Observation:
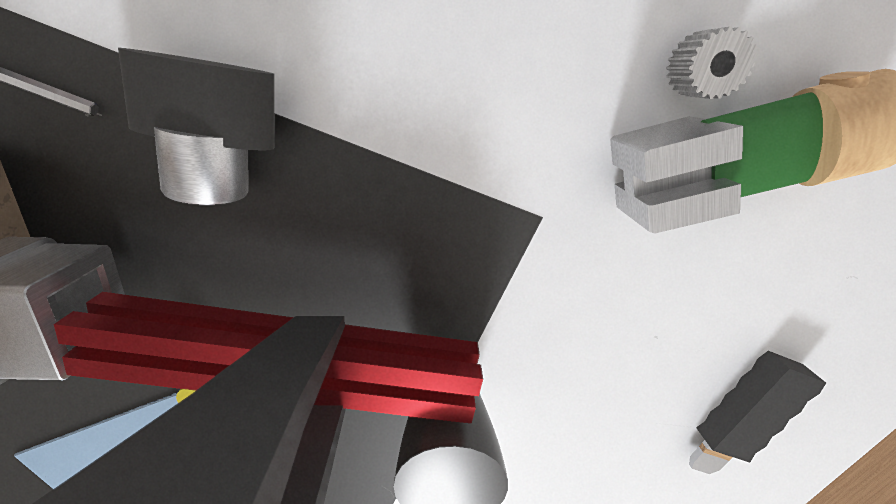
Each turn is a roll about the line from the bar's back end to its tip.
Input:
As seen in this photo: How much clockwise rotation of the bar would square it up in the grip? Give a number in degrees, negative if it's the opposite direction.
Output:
11
